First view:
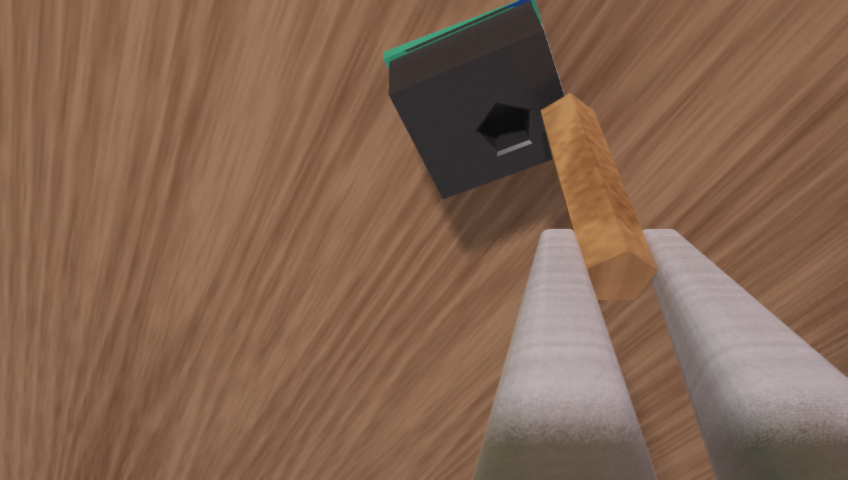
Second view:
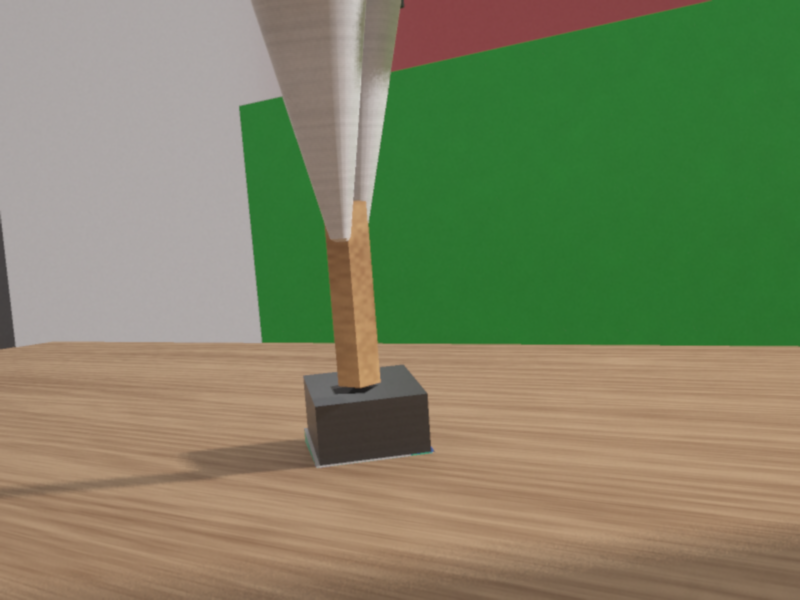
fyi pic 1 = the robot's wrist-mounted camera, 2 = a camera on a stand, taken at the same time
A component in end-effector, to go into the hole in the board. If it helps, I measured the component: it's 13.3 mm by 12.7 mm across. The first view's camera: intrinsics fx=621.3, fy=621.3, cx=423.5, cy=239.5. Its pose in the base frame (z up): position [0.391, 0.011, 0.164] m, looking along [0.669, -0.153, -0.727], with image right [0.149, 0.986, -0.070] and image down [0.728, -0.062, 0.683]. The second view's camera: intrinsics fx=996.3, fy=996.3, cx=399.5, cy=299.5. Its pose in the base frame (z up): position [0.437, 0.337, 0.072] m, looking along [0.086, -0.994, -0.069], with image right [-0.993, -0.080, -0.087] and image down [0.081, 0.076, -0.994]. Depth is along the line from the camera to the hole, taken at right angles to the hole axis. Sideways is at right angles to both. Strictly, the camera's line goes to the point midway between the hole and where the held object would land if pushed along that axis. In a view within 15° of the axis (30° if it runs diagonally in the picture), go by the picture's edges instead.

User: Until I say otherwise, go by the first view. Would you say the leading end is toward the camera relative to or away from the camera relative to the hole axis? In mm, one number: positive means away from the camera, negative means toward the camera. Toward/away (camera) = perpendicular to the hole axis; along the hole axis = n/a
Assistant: -0.6
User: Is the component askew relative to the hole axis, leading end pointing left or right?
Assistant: Right
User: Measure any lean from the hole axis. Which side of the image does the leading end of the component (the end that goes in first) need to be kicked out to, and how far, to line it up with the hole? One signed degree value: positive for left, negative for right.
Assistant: 2°
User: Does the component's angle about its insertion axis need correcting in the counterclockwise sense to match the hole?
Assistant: Yes.
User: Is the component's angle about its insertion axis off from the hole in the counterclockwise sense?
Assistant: No.
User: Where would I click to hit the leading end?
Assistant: [565, 118]
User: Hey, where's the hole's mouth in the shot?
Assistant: [506, 129]
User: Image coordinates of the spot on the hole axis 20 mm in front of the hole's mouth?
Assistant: [517, 171]
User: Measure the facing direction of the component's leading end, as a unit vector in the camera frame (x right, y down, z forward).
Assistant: [0.00, -0.66, 0.75]
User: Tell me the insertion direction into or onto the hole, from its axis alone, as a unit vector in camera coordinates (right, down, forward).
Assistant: [-0.04, -0.65, 0.76]
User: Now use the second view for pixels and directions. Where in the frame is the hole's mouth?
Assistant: [352, 388]
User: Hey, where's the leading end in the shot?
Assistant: [359, 382]
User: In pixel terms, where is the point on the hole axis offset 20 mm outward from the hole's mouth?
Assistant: [348, 329]
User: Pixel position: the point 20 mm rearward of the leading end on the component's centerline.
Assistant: [354, 320]
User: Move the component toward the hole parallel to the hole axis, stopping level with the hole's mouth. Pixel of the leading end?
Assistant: [360, 399]
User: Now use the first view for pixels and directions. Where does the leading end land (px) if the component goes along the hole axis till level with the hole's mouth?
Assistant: [561, 107]
